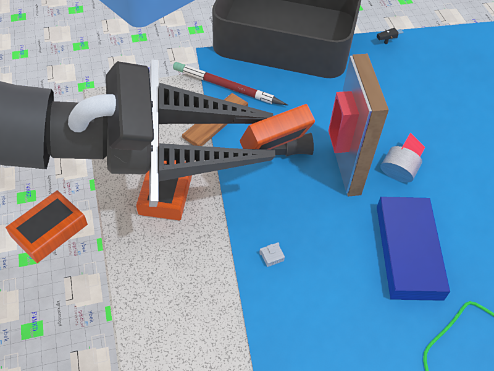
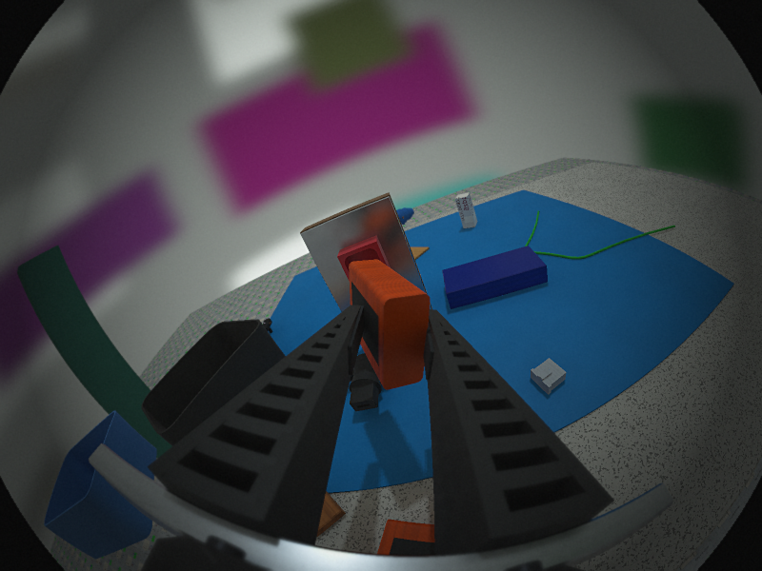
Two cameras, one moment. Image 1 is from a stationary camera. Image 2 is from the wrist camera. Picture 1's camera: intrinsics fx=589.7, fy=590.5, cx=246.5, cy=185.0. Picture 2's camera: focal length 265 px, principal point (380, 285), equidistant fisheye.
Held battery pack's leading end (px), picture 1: (303, 120)
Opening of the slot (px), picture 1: (335, 123)
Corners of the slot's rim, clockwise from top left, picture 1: (336, 96), (342, 115), (334, 149), (329, 130)
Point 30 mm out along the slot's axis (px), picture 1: (299, 126)
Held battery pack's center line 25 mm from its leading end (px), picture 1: (276, 131)
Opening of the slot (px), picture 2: (371, 282)
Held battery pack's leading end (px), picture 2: (365, 295)
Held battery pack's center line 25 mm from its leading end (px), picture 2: (381, 316)
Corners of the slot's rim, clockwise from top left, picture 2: (342, 258), (374, 246), (398, 303), (369, 313)
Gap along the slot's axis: 27.3 mm
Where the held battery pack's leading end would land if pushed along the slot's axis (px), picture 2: (367, 273)
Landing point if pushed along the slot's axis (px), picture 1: (336, 118)
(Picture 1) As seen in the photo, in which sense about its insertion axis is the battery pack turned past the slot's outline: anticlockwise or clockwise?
clockwise
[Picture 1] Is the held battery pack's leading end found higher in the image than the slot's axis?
Yes
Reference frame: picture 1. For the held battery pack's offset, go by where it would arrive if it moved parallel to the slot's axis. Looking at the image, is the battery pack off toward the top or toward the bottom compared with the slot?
It's off toward the top of the image.
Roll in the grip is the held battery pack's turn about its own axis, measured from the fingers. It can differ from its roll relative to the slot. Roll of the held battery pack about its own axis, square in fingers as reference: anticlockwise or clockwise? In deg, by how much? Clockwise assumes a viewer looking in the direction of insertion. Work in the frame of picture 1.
2 deg anticlockwise
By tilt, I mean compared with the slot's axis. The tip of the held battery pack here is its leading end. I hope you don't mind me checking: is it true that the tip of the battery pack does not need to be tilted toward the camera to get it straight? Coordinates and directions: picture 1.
No
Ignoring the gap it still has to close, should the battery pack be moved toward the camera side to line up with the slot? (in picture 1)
No
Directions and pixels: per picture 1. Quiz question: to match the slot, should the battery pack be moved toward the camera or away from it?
Away from it
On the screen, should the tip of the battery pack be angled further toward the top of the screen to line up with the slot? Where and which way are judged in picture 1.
No
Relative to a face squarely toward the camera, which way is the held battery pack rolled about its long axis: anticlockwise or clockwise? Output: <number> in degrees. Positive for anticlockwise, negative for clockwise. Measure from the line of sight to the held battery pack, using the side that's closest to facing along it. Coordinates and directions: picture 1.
+13
